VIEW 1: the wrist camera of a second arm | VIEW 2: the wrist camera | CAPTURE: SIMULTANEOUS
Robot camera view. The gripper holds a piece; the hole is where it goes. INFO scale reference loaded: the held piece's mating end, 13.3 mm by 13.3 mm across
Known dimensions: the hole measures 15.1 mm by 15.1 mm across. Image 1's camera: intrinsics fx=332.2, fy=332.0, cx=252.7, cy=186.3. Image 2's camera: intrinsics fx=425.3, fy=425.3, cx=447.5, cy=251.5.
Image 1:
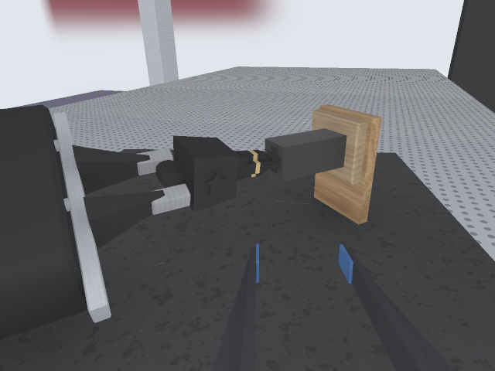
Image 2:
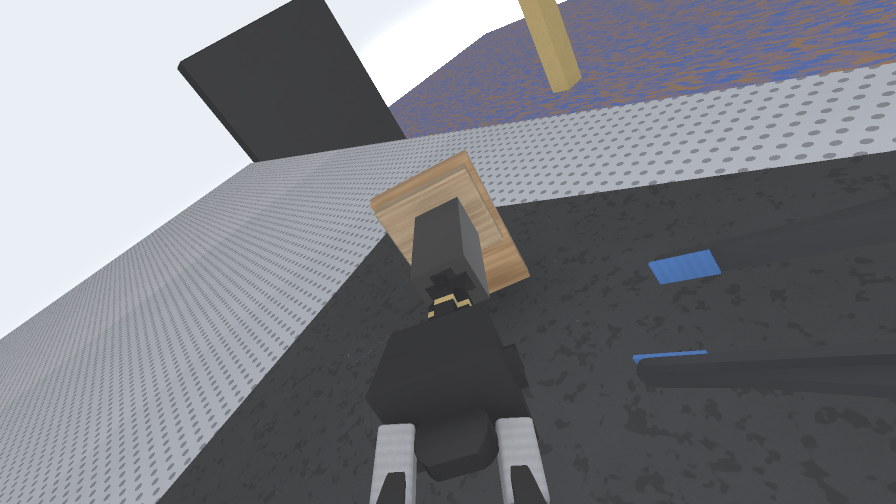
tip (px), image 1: (270, 161)
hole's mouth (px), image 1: (273, 159)
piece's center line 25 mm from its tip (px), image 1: (230, 166)
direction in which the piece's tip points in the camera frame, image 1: [0.87, -0.15, 0.47]
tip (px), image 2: (451, 293)
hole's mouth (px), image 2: (450, 288)
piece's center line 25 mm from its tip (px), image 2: (453, 343)
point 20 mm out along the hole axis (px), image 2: (452, 329)
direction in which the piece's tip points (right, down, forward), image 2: [-0.01, -0.47, 0.88]
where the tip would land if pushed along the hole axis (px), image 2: (451, 289)
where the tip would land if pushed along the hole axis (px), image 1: (273, 160)

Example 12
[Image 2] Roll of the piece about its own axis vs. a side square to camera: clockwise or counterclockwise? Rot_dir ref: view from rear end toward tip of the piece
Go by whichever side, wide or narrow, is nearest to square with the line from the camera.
counterclockwise

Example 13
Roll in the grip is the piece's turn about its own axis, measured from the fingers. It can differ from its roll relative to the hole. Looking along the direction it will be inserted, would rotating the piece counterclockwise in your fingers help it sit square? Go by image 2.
No

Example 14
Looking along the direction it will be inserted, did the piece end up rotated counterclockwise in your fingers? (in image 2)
Yes

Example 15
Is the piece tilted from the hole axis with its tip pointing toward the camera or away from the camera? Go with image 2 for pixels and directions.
away

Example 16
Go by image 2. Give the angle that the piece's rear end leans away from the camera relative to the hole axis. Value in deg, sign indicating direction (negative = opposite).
-4.3

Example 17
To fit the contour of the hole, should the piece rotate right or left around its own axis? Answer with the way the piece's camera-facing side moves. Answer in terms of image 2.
left

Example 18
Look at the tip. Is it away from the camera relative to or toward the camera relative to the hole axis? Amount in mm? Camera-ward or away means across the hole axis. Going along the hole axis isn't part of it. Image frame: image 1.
0 mm

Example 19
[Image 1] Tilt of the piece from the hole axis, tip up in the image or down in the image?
down

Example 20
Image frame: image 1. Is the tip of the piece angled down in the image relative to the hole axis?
yes
